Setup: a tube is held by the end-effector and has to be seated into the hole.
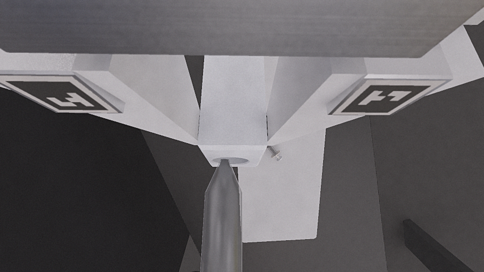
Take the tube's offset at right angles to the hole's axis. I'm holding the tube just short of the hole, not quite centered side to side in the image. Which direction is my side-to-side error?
Leftward.
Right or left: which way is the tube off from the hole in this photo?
It's off to the left.
